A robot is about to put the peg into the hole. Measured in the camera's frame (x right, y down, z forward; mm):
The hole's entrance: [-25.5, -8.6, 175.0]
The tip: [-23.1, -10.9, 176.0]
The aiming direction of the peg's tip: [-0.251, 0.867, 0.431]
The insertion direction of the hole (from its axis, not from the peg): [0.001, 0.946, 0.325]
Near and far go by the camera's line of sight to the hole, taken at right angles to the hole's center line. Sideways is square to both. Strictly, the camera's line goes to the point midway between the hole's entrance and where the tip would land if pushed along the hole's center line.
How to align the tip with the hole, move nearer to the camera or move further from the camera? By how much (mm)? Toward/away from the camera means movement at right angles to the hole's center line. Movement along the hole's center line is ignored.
1.3 mm nearer
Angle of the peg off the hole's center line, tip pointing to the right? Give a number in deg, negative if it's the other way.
-13.4
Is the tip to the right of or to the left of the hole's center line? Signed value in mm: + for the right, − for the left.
2.6
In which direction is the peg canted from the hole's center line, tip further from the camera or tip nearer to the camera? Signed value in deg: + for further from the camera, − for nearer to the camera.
9.5
